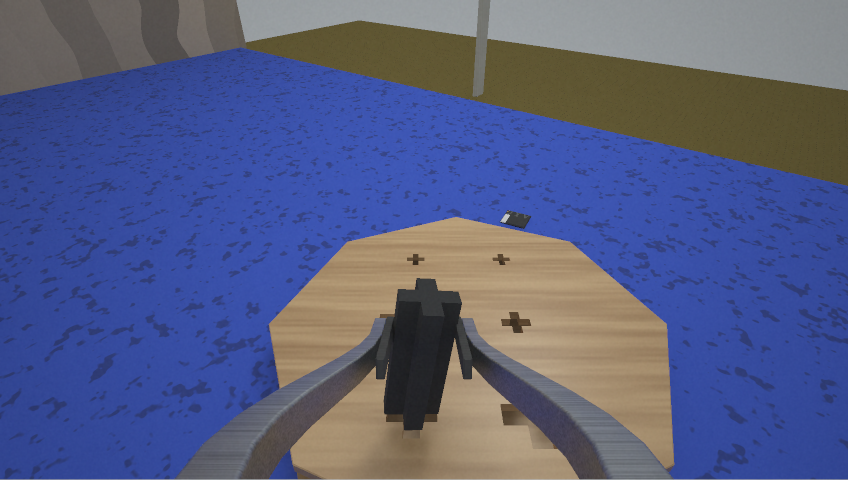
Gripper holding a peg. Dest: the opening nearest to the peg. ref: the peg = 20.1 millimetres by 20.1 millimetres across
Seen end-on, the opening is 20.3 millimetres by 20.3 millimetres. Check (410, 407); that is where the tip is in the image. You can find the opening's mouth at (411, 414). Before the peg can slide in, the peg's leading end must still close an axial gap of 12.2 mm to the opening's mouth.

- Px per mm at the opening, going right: 2.5
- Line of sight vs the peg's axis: 41°
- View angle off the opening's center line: 33°
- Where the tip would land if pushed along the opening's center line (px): (411, 425)
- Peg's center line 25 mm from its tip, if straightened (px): (409, 363)

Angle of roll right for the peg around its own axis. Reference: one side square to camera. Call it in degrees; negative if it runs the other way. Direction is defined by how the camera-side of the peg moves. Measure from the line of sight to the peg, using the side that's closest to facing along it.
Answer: +13

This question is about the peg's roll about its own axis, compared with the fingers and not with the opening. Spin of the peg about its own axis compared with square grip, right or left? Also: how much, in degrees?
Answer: 7° right

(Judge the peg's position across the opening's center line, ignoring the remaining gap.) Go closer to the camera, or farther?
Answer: Farther.

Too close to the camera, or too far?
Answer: Too close.

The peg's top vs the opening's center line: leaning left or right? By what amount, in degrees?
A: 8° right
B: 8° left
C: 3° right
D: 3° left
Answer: A

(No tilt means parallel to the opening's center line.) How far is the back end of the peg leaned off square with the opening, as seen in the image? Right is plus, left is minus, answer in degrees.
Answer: 8°

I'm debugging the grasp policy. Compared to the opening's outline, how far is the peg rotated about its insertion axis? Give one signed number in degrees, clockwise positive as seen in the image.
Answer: -6°

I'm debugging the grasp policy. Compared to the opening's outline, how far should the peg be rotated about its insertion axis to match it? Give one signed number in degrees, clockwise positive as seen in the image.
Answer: 6°

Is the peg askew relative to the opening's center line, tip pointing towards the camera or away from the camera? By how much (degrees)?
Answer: 7° towards

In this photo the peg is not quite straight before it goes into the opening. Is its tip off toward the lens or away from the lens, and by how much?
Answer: Toward the lens, 7°
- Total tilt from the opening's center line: 11°
